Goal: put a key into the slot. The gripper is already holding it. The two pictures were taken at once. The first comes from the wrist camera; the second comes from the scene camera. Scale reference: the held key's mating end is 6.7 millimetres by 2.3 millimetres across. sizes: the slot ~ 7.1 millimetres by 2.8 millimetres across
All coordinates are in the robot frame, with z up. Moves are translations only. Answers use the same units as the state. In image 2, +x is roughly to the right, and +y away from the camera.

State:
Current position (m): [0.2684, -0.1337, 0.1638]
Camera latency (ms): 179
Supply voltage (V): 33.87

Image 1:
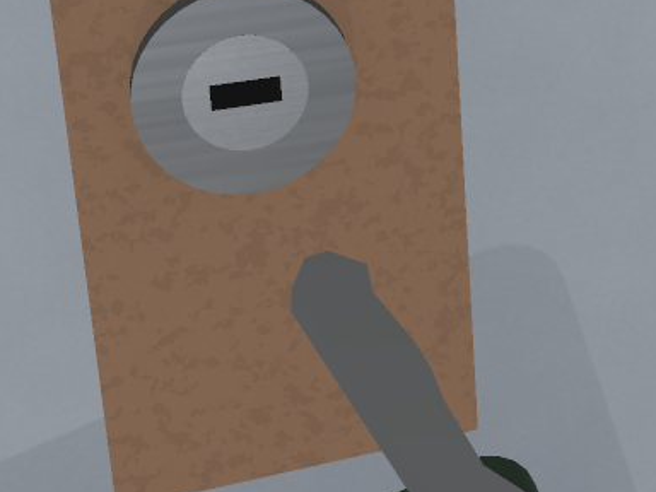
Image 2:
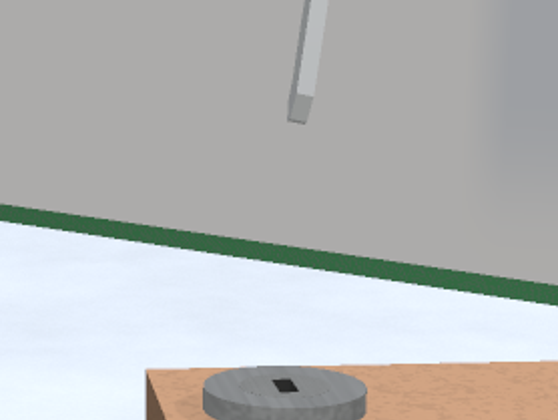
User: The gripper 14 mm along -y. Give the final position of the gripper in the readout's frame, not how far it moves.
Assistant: [0.2684, -0.1477, 0.1638]
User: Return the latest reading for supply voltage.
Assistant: 33.87 V
